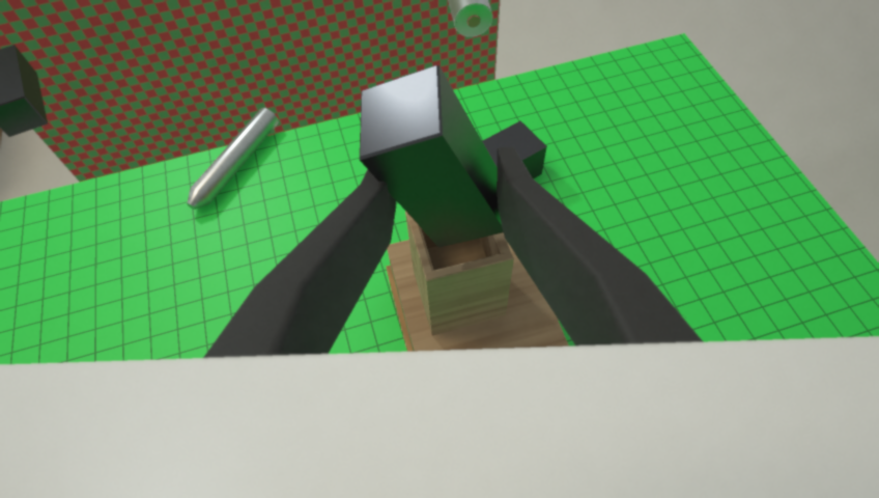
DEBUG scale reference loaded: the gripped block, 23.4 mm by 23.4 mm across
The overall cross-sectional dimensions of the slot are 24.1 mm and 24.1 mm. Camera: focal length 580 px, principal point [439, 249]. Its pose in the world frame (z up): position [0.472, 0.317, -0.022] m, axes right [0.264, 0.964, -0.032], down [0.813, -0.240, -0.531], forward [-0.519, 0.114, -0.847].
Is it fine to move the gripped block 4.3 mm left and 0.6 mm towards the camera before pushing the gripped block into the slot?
No. Tilt the gripped block's rear end 21° right and 6° away from the camera, pivoting on its tip. Roll it 14° counterclockwise, as seen from its rear end. Then make that move, and guide it straight in.
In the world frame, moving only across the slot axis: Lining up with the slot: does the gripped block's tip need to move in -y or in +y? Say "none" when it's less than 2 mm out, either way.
-y
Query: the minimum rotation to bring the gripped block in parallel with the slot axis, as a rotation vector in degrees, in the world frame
[-21, 1, 0]
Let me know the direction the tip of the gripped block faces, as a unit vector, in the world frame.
[0.02, 0.36, -0.93]
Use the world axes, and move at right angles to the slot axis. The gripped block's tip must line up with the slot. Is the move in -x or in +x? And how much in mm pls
-x, 0.7 mm
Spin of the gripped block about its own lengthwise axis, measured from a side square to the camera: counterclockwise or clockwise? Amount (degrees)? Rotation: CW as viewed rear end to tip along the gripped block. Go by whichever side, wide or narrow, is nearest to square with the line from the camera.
clockwise, 26°
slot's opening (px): [457, 232]
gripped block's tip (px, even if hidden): [470, 210]
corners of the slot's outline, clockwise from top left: [416, 214], [479, 199], [500, 252], [433, 269]
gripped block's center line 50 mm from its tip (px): [406, 121]
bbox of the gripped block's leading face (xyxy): [438, 175, 504, 246]
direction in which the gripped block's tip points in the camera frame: [0.38, 0.42, 0.82]
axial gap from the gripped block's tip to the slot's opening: 12.8 mm
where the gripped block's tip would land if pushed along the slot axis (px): [469, 231]
